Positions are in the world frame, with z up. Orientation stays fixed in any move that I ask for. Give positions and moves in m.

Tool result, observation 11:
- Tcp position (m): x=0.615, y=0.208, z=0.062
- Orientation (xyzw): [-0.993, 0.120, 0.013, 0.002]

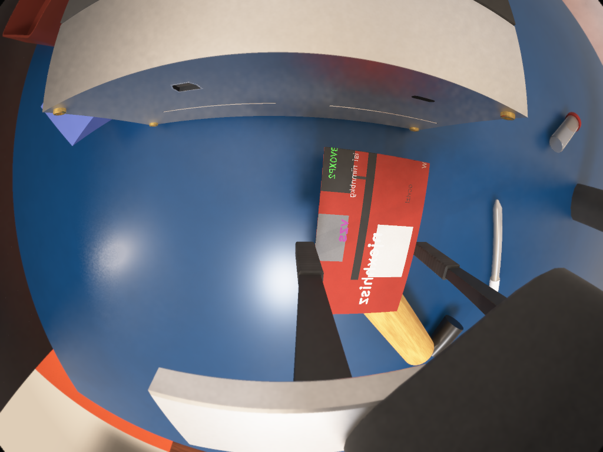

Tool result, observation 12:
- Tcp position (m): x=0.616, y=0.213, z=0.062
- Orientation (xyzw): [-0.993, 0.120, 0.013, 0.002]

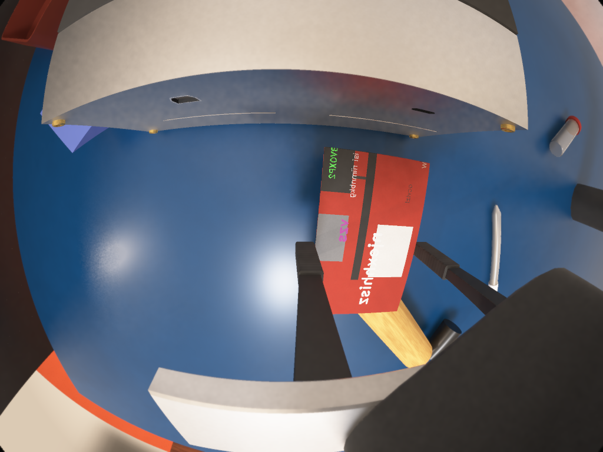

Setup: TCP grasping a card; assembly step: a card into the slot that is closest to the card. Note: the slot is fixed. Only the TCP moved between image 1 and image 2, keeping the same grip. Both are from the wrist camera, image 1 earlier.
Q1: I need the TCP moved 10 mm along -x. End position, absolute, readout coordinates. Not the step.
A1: x=0.606, y=0.213, z=0.062
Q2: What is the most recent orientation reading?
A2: [-0.993, 0.120, 0.013, 0.002]
